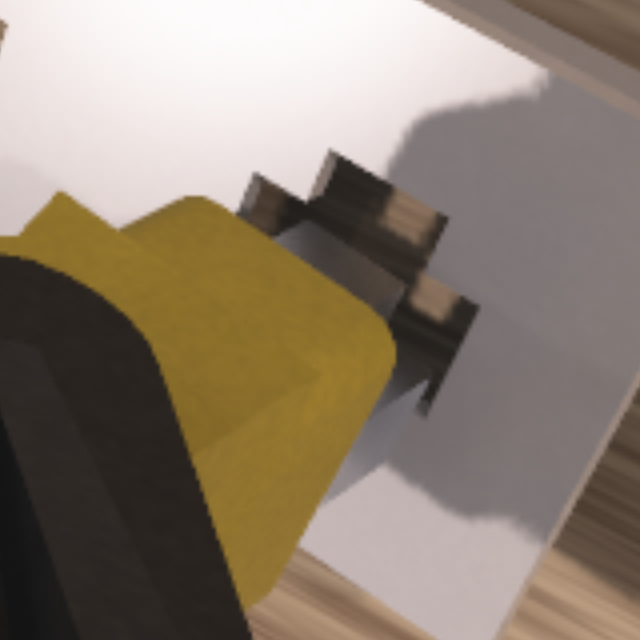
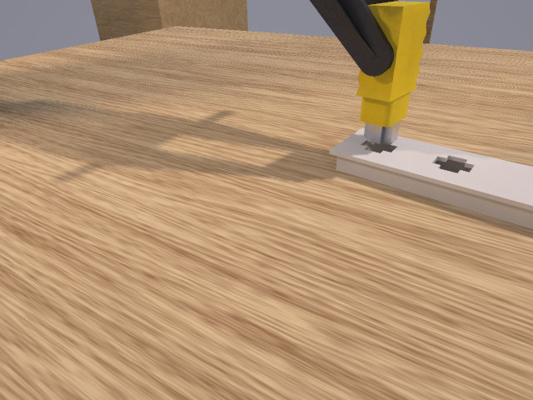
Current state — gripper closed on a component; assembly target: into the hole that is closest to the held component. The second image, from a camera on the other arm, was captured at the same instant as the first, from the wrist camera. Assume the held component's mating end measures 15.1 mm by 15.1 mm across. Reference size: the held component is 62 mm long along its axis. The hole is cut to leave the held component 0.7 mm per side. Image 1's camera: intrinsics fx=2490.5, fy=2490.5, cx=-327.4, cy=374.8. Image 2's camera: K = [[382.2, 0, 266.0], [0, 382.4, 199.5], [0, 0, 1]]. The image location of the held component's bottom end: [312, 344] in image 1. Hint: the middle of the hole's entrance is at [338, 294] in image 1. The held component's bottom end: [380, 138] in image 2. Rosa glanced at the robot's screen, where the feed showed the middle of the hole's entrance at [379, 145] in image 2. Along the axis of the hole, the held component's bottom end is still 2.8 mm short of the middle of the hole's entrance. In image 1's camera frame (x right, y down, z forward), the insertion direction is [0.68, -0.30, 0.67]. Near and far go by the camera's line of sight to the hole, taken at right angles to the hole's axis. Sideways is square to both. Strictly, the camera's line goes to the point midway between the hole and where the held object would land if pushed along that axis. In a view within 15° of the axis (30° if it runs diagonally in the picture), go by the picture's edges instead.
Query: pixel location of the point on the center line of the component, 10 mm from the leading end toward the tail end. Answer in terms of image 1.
[226, 398]

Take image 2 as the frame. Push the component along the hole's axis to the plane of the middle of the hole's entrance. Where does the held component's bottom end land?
[379, 143]

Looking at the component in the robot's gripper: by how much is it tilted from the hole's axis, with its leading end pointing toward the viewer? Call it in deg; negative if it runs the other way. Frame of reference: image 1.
0.9

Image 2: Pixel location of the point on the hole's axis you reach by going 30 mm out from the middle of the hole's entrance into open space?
[387, 87]

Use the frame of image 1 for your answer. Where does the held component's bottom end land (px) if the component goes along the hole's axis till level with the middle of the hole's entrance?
[335, 331]

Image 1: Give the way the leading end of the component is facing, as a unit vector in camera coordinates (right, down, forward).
[0.68, -0.32, 0.66]

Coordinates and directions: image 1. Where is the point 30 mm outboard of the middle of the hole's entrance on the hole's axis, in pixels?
[61, 450]

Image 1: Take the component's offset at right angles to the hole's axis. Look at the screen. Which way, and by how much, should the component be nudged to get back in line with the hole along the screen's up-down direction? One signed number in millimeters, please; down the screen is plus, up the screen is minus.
-1.9 mm

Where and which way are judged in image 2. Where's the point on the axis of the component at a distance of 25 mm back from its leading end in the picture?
[387, 89]

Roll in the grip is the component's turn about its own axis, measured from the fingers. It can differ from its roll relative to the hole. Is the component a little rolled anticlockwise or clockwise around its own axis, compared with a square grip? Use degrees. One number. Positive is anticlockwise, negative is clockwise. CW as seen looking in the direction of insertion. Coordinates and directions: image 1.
-3.1

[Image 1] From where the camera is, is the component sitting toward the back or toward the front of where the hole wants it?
back

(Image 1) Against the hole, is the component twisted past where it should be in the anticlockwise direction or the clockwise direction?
clockwise

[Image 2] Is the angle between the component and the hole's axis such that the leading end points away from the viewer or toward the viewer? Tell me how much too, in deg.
toward, 1.3°
